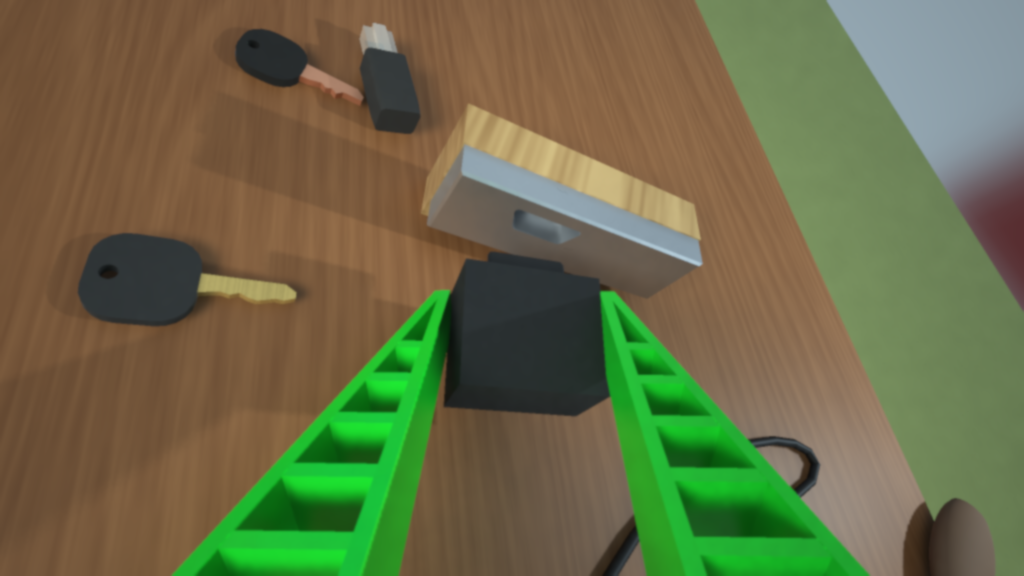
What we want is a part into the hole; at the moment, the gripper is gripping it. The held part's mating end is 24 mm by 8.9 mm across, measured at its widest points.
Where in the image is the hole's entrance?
(542, 229)
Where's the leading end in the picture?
(522, 263)
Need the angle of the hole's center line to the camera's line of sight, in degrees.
52 degrees
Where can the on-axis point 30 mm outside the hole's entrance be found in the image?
(542, 307)
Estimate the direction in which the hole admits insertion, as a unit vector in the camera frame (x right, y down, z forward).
[0.03, -0.85, 0.52]
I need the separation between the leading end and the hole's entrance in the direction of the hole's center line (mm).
18 mm
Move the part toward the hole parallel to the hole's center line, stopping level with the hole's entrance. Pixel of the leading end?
(524, 216)
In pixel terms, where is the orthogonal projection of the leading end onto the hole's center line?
(542, 275)
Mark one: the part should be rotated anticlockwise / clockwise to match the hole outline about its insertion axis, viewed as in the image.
clockwise
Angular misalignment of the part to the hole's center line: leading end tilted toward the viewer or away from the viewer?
Toward
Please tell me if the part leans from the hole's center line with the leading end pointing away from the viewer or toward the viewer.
Toward
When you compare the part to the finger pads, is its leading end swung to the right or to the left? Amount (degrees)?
Left, 1 degree
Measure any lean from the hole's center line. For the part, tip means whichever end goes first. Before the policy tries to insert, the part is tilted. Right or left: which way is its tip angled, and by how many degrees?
Left, 2 degrees
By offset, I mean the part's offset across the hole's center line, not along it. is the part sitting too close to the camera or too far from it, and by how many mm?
too close to the camera, 6 mm
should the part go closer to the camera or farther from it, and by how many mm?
farther from the camera, 6 mm
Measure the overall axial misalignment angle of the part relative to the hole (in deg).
4 degrees
